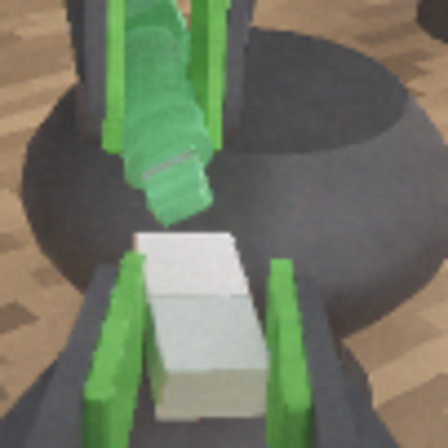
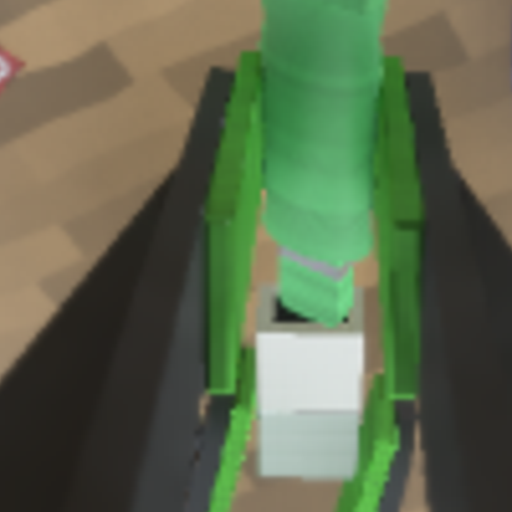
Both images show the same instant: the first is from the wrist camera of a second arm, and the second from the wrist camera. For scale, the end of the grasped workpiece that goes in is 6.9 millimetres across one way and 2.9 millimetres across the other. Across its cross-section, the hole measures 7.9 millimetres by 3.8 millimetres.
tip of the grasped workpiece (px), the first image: [182, 209]
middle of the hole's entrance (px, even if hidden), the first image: [180, 257]
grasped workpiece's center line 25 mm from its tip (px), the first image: [154, 107]
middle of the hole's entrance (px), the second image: [310, 309]
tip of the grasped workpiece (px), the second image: [315, 310]
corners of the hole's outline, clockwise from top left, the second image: [274, 294], [348, 296], [348, 323], [272, 321]
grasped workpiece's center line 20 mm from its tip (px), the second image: [318, 160]
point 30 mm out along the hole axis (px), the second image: [314, 82]
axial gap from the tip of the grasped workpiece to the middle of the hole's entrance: 4 mm
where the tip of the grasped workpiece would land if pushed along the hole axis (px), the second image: [315, 338]
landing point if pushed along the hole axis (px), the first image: [188, 228]

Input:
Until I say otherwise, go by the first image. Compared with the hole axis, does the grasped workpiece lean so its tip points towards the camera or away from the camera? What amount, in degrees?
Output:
0°

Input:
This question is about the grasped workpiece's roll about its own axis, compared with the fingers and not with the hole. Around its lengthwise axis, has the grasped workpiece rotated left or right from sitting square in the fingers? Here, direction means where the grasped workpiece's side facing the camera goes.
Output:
left

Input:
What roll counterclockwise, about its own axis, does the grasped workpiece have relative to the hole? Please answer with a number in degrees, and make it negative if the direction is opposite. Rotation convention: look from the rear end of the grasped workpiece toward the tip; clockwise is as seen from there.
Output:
-31

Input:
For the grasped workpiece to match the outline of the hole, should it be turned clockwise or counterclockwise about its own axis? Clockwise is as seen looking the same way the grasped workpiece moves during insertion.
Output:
counterclockwise

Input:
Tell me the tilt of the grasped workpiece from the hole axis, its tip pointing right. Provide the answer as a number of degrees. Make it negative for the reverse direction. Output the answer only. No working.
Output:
0

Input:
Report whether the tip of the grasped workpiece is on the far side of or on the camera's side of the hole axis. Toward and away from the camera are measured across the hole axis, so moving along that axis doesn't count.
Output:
camera's side

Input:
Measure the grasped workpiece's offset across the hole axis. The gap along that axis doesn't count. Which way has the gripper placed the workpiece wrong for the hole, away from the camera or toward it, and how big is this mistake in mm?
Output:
Toward the camera, 4 mm.
